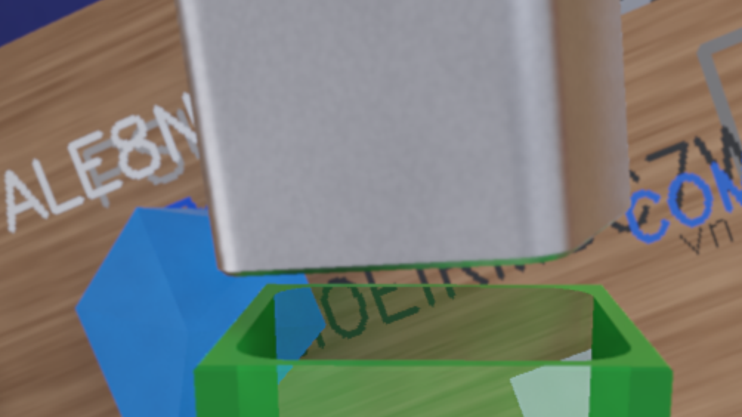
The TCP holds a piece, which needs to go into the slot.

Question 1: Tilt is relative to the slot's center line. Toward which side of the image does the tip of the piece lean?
Right
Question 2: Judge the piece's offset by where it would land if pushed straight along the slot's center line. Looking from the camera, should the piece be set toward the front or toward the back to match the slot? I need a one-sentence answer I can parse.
It should be set toward the back.
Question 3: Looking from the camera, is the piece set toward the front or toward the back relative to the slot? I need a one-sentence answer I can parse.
It is set toward the front.
